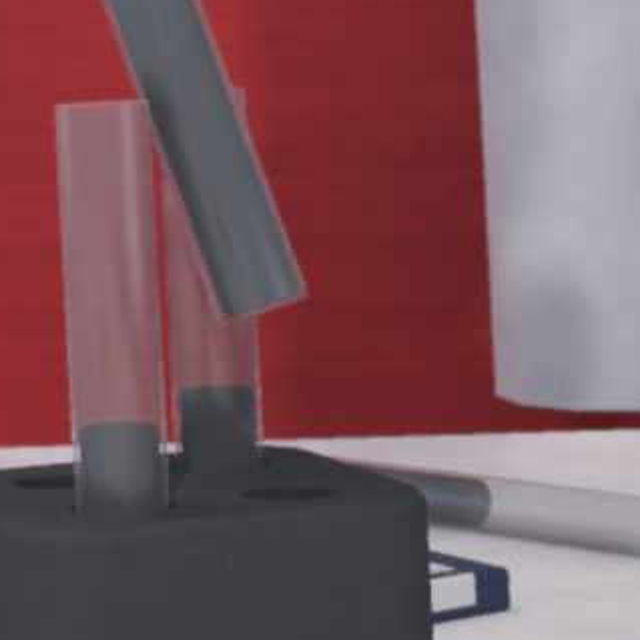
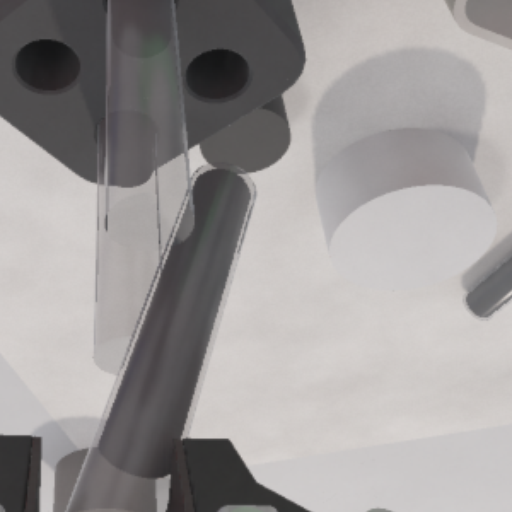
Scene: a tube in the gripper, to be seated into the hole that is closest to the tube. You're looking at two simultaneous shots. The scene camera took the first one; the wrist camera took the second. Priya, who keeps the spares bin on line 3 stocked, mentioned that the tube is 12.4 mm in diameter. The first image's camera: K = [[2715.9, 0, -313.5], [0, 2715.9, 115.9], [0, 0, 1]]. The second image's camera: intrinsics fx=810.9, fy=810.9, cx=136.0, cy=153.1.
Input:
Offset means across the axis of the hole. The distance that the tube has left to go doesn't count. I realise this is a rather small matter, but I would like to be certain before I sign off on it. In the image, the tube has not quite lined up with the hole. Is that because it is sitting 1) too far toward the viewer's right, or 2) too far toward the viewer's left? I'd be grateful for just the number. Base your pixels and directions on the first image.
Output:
2
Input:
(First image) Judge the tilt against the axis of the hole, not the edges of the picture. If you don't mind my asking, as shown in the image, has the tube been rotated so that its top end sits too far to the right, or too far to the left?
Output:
Its top end sits 17° too far to the left.
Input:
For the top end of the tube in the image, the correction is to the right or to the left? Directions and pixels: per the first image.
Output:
right
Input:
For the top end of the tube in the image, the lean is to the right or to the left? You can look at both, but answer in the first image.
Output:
left
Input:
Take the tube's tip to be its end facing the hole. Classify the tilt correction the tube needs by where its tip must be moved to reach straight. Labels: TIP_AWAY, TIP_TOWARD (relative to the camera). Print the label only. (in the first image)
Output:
TIP_AWAY
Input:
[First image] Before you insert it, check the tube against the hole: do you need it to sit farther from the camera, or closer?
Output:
Farther
